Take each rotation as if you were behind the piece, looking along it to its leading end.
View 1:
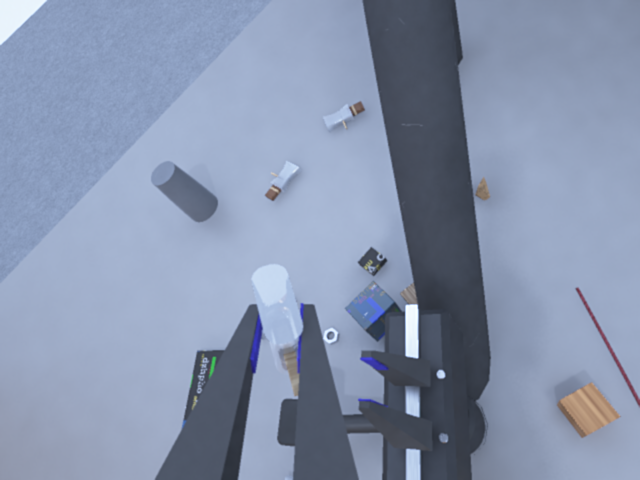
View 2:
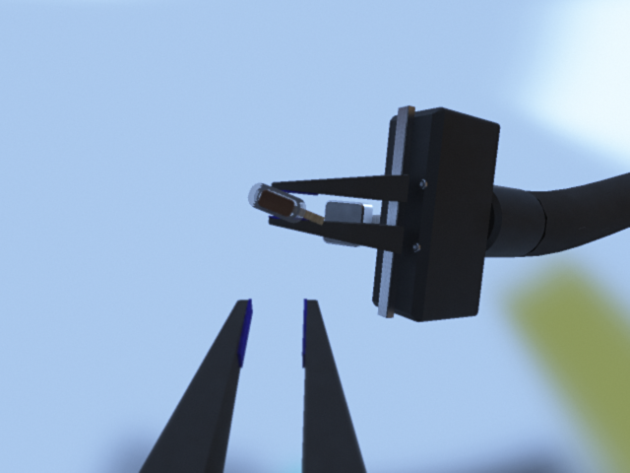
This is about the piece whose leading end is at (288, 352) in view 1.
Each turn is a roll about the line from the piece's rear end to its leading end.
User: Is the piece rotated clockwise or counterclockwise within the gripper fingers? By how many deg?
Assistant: counterclockwise, 17°
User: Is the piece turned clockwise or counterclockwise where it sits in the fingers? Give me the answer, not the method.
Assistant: counterclockwise
